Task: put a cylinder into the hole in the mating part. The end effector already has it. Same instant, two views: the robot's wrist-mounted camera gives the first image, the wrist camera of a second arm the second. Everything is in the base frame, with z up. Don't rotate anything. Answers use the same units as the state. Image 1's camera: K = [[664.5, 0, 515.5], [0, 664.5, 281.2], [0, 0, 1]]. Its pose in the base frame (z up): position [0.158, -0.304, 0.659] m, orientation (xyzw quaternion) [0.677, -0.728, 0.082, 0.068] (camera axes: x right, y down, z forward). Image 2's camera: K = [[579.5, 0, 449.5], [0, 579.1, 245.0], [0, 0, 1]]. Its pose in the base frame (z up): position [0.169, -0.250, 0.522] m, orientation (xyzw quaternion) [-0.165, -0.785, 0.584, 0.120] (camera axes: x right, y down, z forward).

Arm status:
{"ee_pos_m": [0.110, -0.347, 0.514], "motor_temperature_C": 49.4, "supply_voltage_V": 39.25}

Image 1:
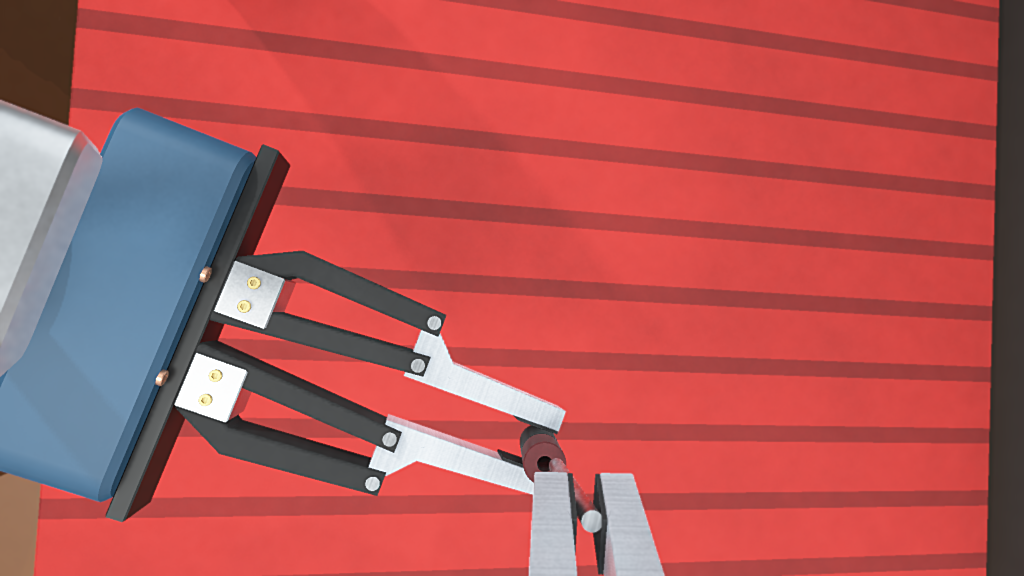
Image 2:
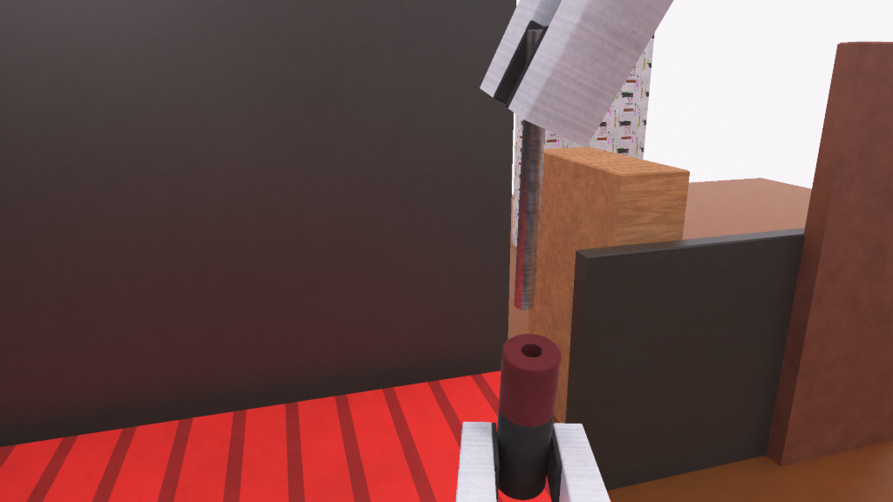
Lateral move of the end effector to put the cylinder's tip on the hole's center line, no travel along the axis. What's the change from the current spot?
[-0.001, 0.003, 0.000]
